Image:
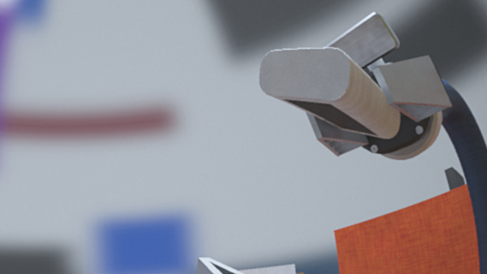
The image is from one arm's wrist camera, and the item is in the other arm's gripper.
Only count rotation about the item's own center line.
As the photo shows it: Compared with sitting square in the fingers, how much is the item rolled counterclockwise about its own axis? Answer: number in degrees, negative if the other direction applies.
-30
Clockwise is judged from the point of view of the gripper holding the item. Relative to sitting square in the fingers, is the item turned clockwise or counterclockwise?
counterclockwise
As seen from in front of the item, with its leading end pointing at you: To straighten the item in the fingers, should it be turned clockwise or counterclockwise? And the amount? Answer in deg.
counterclockwise, 30 deg
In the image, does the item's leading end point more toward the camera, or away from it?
toward
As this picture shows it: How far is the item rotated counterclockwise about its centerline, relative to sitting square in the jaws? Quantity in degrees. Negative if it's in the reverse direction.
-30
